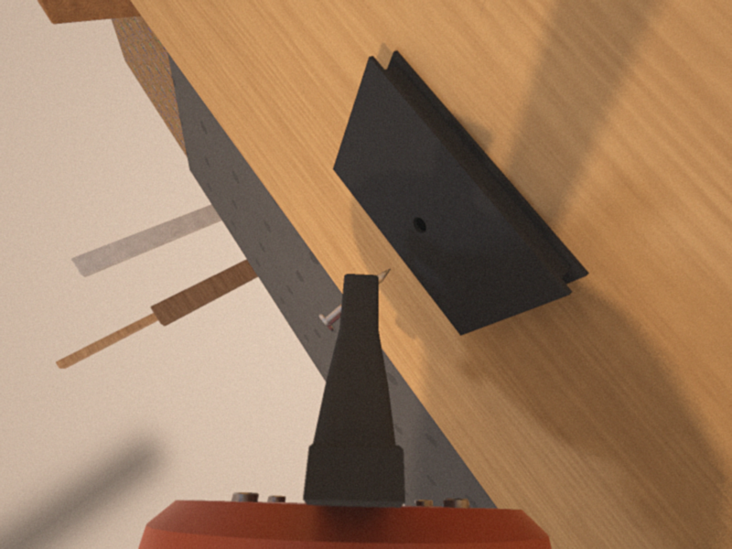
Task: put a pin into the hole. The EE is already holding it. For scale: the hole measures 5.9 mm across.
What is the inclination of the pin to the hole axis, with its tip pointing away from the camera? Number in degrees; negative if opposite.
-20
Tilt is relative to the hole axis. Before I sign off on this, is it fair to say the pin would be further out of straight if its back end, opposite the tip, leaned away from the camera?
Yes
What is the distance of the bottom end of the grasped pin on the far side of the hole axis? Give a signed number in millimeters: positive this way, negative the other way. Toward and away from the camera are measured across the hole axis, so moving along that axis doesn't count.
10.7
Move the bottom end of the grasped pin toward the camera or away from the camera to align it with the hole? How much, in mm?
10.7 mm toward
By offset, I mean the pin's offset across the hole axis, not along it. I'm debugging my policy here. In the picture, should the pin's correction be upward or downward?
Upward
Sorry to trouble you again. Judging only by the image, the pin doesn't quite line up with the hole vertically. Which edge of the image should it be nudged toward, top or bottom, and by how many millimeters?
Top, 7.2 mm
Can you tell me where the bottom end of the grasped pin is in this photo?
(390, 269)
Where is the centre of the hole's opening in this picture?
(419, 225)
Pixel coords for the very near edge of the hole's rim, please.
(424, 222)
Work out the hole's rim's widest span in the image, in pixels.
17
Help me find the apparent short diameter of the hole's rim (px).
11
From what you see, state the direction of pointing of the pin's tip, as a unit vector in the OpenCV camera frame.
[0.76, -0.63, 0.14]
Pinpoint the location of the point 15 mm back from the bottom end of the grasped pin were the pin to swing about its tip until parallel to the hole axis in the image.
(357, 290)
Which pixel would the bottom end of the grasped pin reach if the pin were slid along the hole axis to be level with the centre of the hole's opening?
(414, 253)
